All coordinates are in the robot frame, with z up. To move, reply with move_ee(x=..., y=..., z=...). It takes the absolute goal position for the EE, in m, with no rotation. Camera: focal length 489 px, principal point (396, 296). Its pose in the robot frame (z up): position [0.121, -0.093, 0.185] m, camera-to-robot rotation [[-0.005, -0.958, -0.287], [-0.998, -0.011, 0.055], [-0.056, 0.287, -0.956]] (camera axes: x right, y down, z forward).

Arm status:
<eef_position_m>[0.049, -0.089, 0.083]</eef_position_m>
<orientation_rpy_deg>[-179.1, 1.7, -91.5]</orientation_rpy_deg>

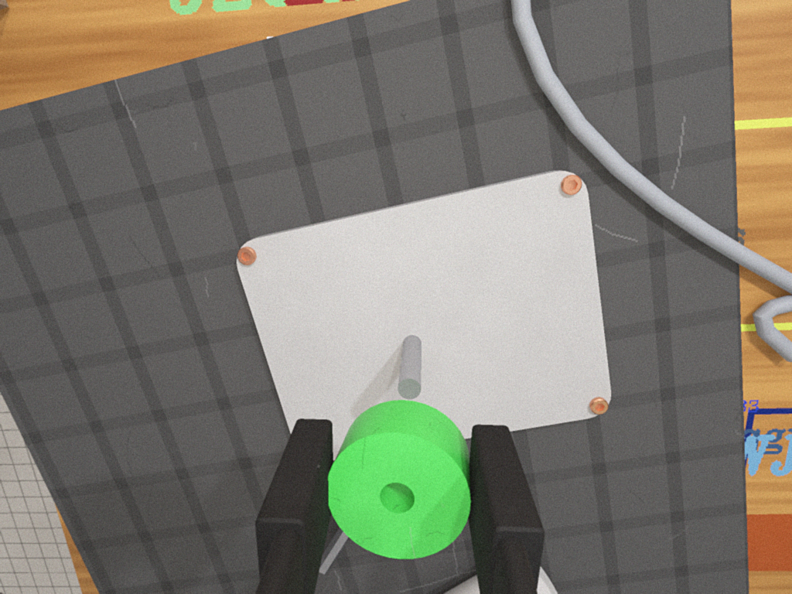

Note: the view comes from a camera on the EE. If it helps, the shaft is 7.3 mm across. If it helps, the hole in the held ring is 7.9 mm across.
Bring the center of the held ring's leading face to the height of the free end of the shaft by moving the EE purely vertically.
move_ee(x=0.049, y=-0.089, z=0.051)
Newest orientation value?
[-179.1, 1.7, -91.5]
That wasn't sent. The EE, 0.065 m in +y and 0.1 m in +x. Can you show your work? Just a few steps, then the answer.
Now at [0.049, -0.089, 0.083]
Move by [0.100, 0.065, 0.000]
x: 0.049 + 0.100 = 0.149
y: -0.089 + 0.065 = -0.024
z: 0.083 + 0.000 = 0.083
So: move_ee(x=0.149, y=-0.024, z=0.083)
